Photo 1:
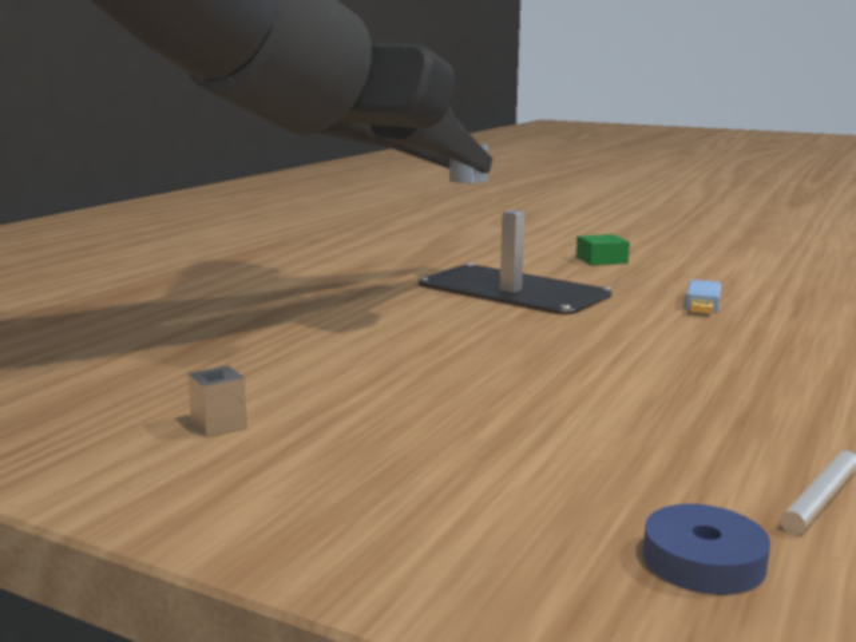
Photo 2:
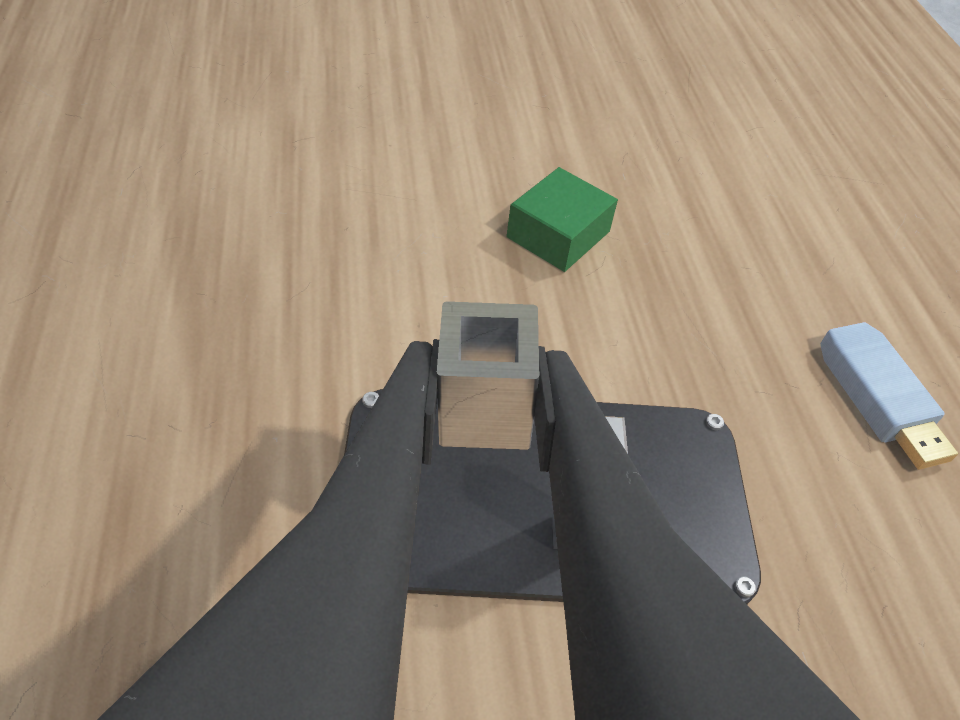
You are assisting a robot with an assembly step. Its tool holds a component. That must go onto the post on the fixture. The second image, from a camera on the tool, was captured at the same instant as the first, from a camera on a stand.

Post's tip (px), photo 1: (513, 211)
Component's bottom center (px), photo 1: (468, 181)
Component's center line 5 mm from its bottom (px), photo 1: (468, 173)
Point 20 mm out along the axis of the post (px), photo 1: (514, 178)
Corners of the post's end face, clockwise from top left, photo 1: (503, 211), (511, 210), (523, 211), (515, 213)
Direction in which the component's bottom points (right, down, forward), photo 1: [0.02, 0.97, 0.25]
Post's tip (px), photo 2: (604, 432)
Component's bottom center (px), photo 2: (485, 411)
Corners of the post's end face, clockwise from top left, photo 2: (585, 415), (621, 418), (624, 449), (587, 446)
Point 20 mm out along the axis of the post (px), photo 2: (623, 376)
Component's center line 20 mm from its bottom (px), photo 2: (488, 345)
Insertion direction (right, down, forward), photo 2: [-0.07, 0.63, 0.78]
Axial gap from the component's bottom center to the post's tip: 16.2 mm
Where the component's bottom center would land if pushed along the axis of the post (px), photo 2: (480, 455)
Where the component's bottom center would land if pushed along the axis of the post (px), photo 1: (468, 208)
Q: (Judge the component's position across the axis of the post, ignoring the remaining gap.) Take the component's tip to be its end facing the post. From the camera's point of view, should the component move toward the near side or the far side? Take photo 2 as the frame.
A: Toward the far side.
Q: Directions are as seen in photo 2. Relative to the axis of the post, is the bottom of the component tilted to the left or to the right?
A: Right
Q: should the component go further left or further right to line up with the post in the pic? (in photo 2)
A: further right
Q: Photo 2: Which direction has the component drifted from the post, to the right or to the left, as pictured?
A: It has drifted to the left.
